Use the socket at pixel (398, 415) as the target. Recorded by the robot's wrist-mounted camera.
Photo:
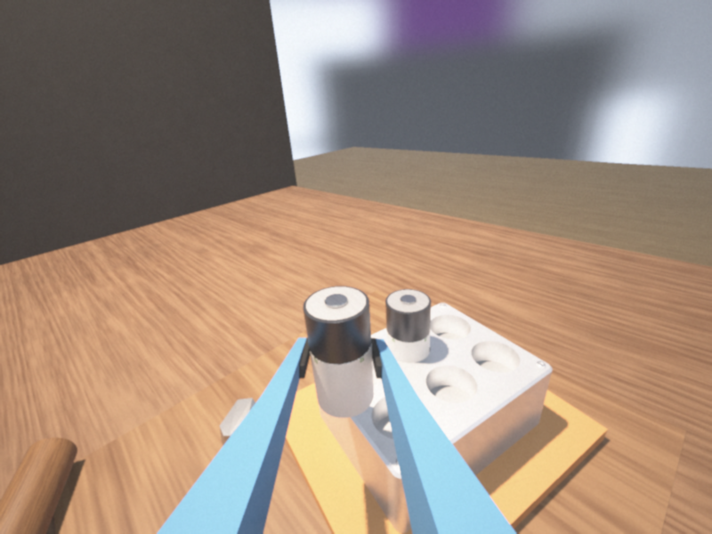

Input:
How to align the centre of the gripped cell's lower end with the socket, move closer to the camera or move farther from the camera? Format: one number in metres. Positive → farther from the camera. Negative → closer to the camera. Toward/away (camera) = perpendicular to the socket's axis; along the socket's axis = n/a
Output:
0.0036
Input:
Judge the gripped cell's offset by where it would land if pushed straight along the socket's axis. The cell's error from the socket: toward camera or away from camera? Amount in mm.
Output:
Toward camera, 3.6 mm.
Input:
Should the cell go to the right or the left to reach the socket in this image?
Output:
The right
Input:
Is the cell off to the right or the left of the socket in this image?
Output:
The left
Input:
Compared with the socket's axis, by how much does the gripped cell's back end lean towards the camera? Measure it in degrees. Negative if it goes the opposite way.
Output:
0
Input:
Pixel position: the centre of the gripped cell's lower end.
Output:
(345, 394)
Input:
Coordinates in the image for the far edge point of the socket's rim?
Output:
(395, 394)
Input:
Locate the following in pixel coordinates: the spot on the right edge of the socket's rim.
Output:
(426, 413)
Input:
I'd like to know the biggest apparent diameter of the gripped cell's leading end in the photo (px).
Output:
57
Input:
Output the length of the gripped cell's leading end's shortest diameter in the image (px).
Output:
44
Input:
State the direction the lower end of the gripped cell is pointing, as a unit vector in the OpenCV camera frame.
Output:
[0.06, 0.89, 0.45]
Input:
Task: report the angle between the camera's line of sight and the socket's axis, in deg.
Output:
40
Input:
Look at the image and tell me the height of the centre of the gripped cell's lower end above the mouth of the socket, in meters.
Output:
0.0200
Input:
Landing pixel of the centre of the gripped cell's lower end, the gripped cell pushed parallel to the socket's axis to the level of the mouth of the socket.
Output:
(349, 424)
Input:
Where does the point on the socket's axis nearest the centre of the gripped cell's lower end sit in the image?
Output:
(398, 385)
